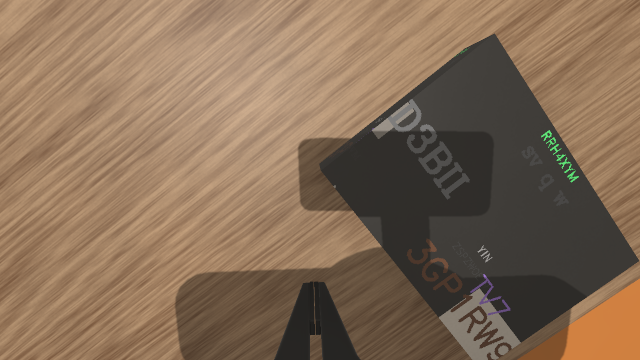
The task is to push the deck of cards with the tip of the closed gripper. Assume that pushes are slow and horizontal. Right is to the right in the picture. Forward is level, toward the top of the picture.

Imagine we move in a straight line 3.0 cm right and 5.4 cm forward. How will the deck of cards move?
It slides, and turns clockwise by about 30° (seen from above).

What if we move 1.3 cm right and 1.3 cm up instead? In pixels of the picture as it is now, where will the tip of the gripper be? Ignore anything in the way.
(353, 306)

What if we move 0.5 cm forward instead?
(313, 273)
